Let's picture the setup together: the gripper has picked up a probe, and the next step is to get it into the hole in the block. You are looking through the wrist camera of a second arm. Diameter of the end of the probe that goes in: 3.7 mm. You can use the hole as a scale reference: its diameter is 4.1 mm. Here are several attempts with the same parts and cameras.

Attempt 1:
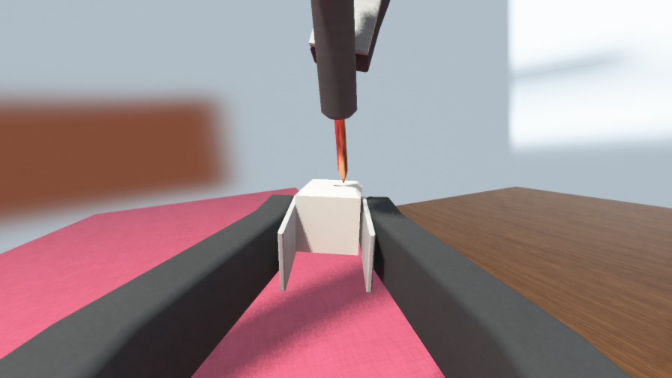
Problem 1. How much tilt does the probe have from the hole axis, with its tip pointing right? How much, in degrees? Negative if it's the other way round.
5
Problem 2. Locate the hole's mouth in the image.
(339, 185)
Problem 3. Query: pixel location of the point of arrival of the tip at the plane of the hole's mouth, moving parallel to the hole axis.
(343, 186)
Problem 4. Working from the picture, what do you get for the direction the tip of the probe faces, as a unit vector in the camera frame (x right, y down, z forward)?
[0.06, 0.83, 0.55]
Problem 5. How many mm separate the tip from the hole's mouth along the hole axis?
1 mm

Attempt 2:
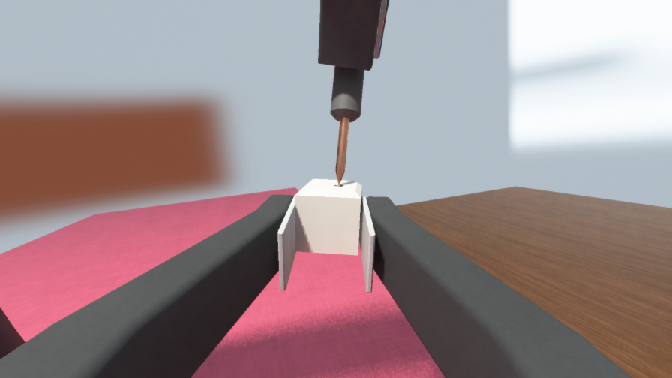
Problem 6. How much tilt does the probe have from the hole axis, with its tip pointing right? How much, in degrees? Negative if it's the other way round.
-3
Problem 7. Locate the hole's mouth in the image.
(339, 185)
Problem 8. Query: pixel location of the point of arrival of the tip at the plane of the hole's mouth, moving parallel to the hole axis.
(338, 185)
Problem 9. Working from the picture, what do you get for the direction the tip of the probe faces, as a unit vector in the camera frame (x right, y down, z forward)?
[-0.09, 0.99, -0.12]
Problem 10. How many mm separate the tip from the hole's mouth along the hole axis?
0 mm

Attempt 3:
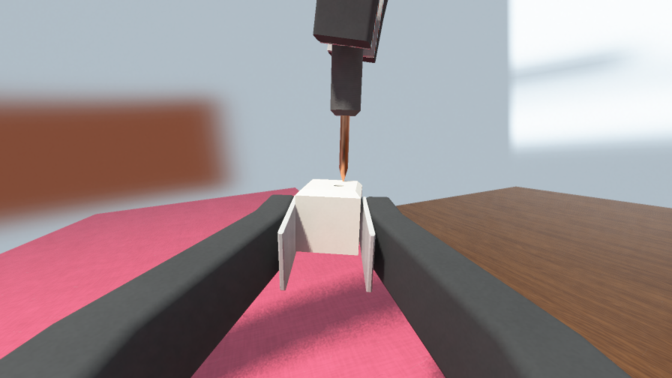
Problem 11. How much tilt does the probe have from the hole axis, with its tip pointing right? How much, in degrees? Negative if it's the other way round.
0
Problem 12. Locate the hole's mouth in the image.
(339, 185)
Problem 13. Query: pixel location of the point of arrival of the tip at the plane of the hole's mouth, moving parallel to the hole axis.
(343, 181)
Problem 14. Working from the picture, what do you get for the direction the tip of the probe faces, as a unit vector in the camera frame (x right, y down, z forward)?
[-0.03, 0.98, 0.20]
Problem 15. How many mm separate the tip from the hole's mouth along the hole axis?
0 mm

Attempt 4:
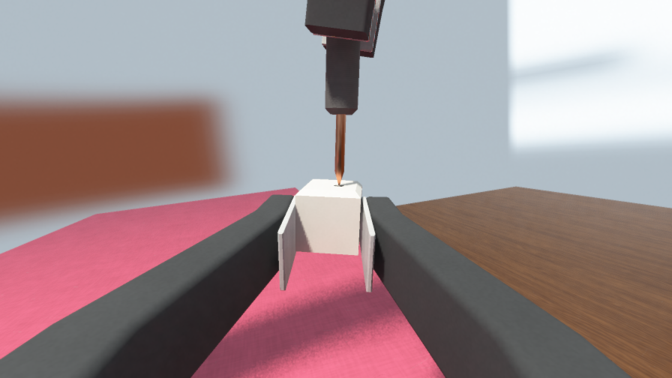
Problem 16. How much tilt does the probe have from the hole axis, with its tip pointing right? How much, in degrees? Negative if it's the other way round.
0
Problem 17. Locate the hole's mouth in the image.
(339, 185)
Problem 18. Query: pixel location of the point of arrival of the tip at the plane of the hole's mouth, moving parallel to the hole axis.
(339, 185)
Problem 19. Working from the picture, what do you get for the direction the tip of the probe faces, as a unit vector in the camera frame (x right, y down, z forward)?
[-0.03, 0.98, 0.20]
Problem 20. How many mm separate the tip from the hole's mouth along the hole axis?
0 mm

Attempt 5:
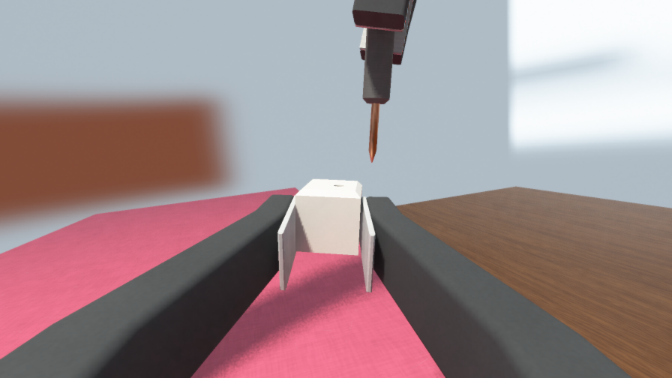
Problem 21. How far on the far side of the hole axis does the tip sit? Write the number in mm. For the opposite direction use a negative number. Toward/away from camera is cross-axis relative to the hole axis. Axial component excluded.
29
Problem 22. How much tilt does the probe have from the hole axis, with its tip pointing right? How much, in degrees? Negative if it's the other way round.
-1
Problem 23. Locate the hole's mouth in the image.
(339, 185)
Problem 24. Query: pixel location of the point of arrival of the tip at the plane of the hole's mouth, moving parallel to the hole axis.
(371, 176)
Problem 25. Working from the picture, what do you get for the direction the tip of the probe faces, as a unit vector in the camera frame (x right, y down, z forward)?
[-0.04, 0.97, 0.22]
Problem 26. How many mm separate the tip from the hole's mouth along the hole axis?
7 mm

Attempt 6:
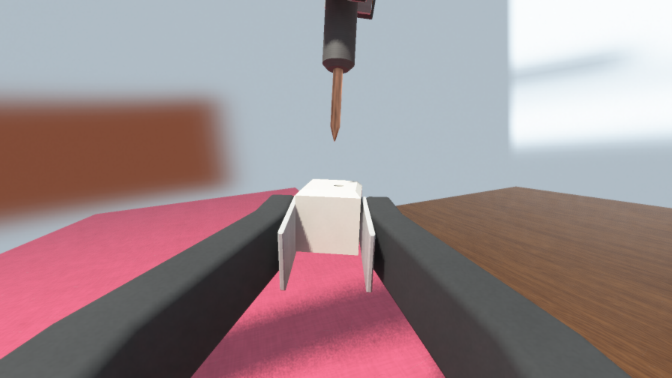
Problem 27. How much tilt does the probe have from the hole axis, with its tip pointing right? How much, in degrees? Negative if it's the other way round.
-1
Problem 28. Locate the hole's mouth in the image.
(339, 185)
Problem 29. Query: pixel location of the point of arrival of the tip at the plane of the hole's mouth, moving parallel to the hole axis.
(333, 185)
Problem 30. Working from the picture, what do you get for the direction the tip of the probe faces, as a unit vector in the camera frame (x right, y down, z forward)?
[-0.05, 1.00, 0.03]
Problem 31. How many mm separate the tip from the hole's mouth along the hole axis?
17 mm

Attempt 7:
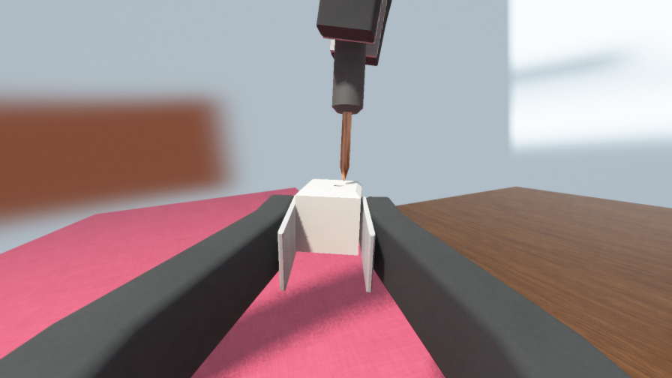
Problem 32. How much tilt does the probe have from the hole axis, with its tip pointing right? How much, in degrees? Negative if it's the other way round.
-1
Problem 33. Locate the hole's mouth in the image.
(339, 185)
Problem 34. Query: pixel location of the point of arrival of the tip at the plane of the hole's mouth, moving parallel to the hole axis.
(343, 184)
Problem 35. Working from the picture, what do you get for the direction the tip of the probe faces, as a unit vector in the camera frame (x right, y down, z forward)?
[-0.05, 1.00, 0.08]
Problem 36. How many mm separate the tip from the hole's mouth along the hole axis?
1 mm

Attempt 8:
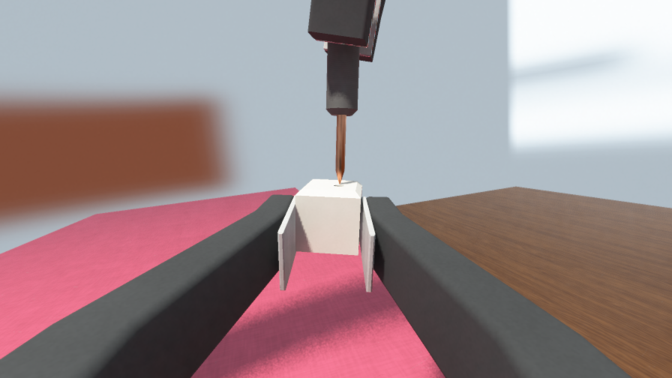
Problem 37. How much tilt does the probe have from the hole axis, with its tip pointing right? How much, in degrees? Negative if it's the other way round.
0
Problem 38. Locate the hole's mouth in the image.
(339, 185)
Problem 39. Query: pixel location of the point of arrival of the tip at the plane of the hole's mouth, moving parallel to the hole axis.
(339, 184)
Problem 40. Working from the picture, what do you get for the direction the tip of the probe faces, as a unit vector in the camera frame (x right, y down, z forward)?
[-0.03, 0.99, 0.14]
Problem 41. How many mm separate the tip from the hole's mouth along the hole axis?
0 mm
